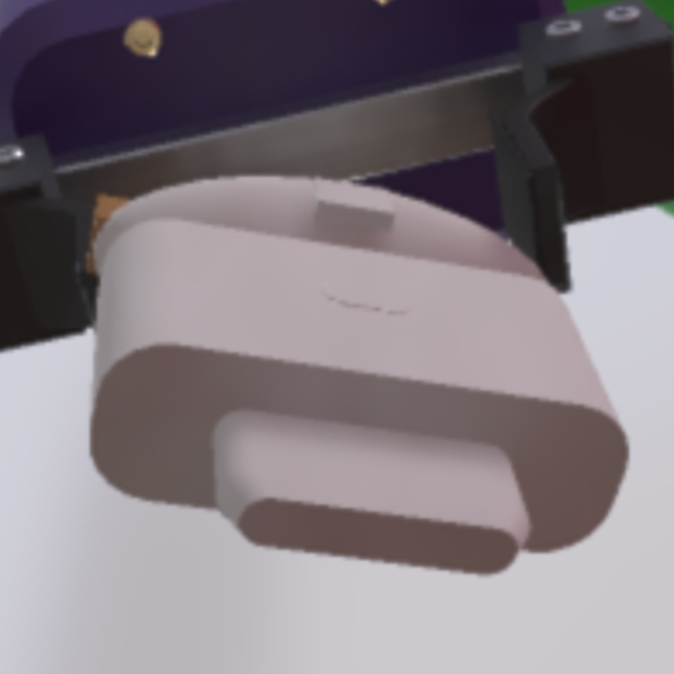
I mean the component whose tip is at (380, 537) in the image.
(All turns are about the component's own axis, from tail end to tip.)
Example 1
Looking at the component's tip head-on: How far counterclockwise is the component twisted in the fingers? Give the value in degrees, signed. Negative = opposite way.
-23
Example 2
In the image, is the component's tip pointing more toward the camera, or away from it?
Toward
